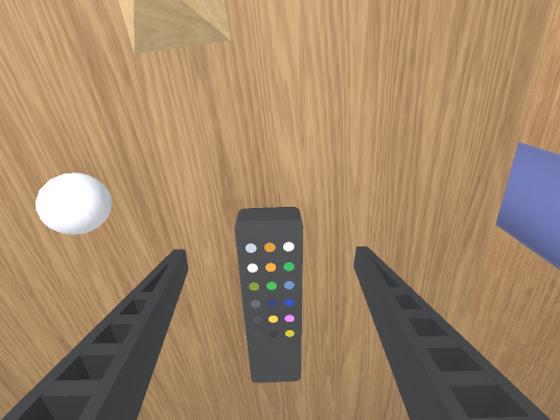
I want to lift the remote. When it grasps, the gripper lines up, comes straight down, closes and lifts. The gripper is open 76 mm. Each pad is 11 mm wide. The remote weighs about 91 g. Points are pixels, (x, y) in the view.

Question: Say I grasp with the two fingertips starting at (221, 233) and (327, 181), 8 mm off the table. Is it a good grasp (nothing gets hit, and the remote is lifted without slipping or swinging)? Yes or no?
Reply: No
